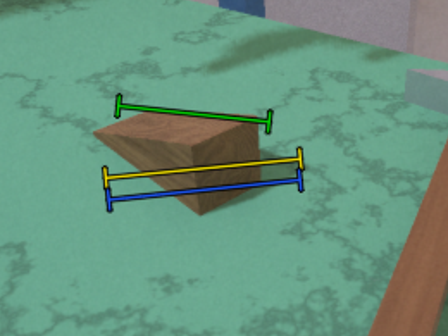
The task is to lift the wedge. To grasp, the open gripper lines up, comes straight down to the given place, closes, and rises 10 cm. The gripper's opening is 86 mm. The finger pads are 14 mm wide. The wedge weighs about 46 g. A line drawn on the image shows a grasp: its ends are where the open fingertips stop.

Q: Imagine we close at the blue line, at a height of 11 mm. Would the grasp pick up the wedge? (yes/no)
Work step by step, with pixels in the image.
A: Open fingertips: (108, 199) and (300, 180)
Way in: clear.
The fingers overlap it by 27 mm from their tips.
They only catch its edge, so the first finger pushes it aside.
Answer: no
